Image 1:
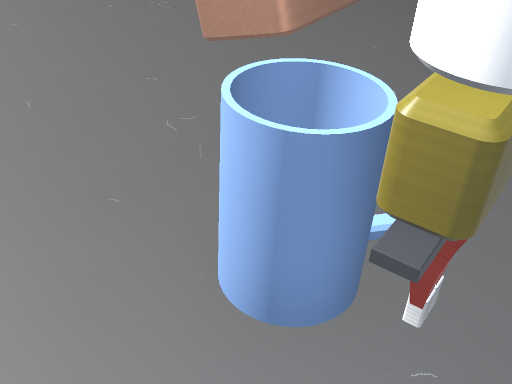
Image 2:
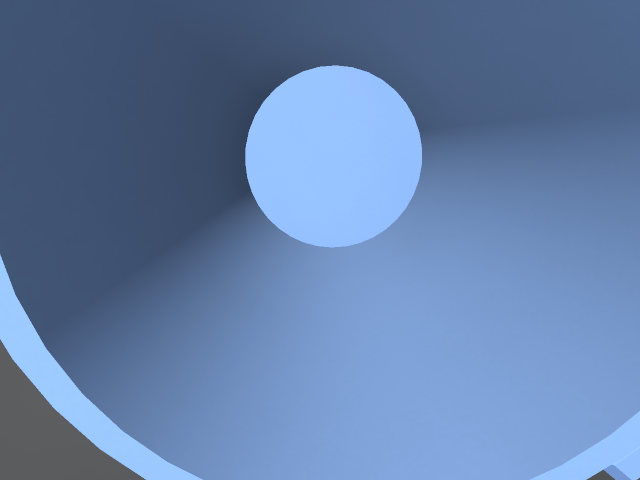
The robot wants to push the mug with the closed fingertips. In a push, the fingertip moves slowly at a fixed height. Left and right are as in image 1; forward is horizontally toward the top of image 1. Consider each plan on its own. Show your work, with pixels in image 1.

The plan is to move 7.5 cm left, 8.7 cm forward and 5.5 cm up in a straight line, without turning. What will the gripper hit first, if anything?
Path of the gripper's tip: [419, 310] to [253, 101]
Height above the table: 1.1 cm to 6.6 cm
After 1.6 cm, a finger hits the mug at [422, 120].
Answer: The mug

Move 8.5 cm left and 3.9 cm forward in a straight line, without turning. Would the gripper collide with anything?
Path of the gripper's tip: [419, 310] to [229, 245]
Height above the table: 1.1 cm to 1.1 cm
After 0.9 cm, the body of the gripper hits the mug at [445, 124].
Answer: Yes.
